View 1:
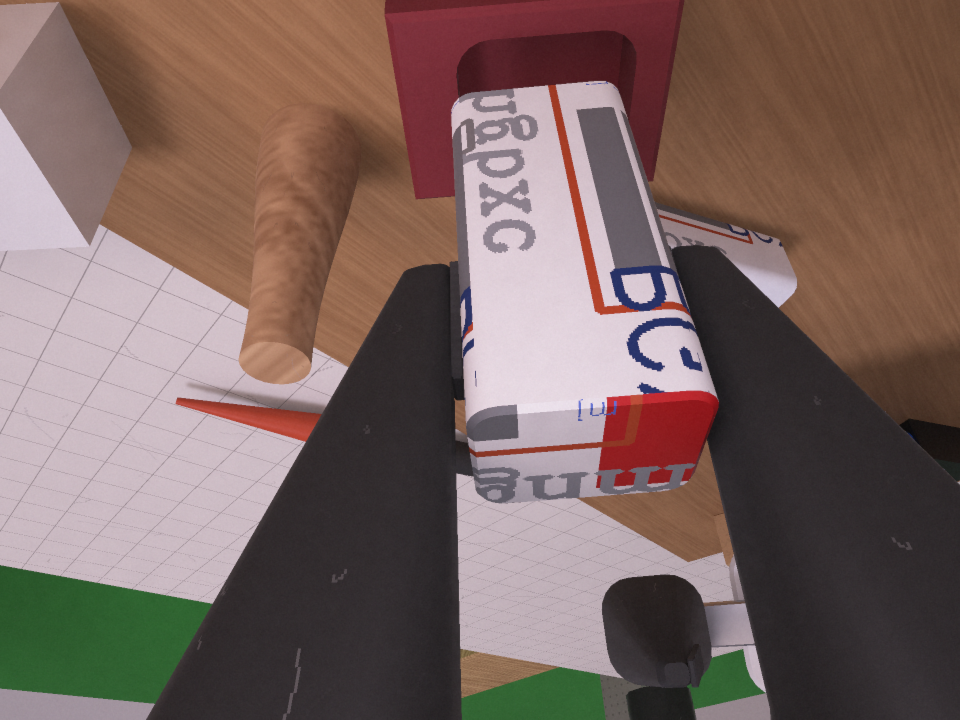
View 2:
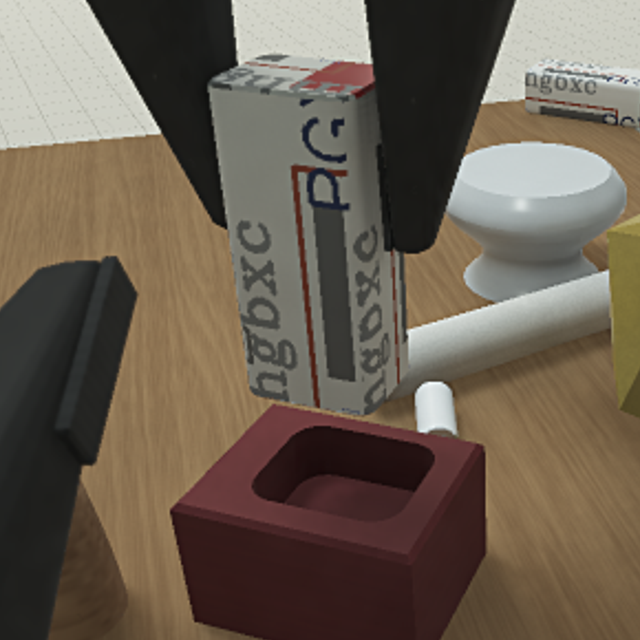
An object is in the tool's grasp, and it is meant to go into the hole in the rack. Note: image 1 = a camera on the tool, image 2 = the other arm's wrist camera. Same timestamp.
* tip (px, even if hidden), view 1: (535, 143)
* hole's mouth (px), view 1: (545, 105)
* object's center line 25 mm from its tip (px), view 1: (553, 252)
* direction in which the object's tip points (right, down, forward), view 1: [-0.05, -0.79, 0.61]
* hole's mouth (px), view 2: (345, 470)
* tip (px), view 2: (331, 380)
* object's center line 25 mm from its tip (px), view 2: (320, 258)
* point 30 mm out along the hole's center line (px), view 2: (330, 334)
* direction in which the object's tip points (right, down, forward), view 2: [-0.02, 0.85, 0.52]
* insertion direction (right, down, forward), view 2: [-0.01, 0.85, 0.53]
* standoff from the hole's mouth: 17.1 mm
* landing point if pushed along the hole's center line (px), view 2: (339, 454)
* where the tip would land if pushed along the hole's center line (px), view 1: (526, 84)
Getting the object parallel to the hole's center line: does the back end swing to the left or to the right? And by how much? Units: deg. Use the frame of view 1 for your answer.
1° left
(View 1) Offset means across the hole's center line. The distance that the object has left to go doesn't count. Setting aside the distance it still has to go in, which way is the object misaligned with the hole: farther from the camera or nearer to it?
Nearer
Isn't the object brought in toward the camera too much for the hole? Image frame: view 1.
Yes
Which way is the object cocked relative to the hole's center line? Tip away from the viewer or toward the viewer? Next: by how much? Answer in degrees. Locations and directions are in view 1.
1° away
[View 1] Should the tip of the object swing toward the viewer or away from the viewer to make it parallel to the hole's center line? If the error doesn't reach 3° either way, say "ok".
ok
